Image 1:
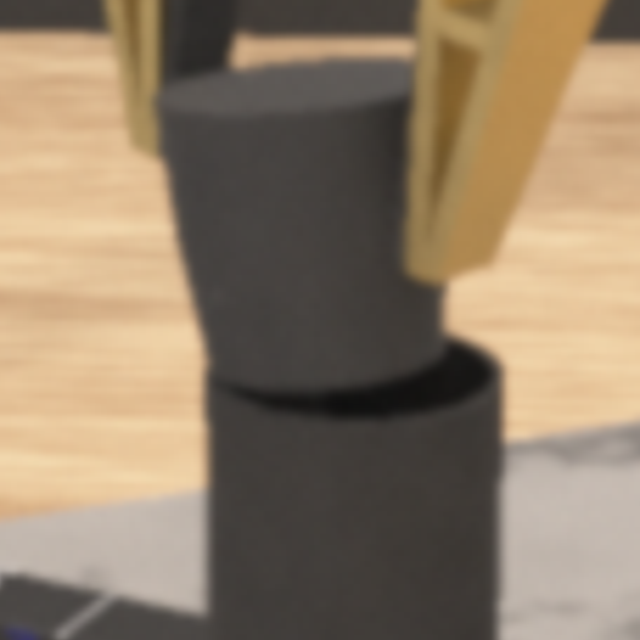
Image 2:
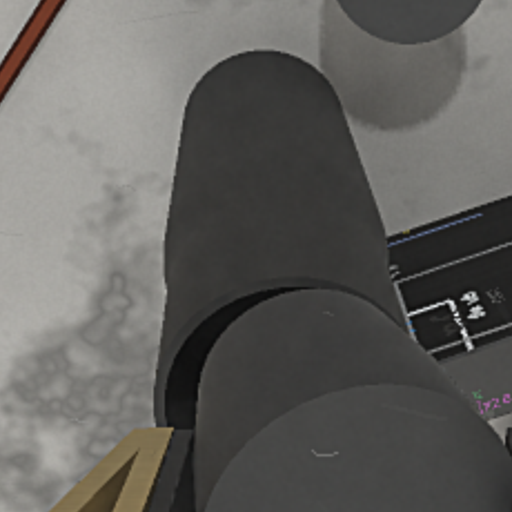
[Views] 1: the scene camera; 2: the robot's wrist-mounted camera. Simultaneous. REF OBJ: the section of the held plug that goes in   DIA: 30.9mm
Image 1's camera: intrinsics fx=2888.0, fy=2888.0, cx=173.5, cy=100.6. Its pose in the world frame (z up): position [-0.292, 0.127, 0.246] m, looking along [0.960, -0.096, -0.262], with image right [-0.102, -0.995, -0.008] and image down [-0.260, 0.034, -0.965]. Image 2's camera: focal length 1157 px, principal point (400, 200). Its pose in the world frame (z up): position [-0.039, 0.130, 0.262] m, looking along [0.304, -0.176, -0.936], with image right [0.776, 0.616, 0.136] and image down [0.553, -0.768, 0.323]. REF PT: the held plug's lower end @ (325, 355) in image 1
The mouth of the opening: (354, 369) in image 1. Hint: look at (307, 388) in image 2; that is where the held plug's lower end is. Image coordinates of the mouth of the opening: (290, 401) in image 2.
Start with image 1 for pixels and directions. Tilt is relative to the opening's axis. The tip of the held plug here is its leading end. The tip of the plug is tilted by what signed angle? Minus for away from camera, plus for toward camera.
+5°
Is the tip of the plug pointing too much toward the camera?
Yes
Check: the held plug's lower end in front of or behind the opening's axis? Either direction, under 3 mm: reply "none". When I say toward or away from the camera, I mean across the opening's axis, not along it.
none
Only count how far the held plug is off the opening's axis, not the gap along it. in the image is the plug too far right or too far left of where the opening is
too far left
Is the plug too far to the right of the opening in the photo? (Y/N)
N
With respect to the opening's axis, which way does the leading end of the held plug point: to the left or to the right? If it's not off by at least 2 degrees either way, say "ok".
Right
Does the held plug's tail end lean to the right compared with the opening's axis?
No
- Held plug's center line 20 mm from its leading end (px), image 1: (309, 180)
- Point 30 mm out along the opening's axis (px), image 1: (356, 110)
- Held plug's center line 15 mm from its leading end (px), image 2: (332, 451)
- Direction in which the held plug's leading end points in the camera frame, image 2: [-0.26, -0.31, 0.91]
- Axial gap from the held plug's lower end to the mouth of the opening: 1.8 mm
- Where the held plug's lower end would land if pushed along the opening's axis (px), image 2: (306, 382)
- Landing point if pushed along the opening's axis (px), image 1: (325, 370)
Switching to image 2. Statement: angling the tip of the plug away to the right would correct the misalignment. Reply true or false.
true
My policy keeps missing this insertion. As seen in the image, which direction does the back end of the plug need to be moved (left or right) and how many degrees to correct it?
Left, 7 degrees
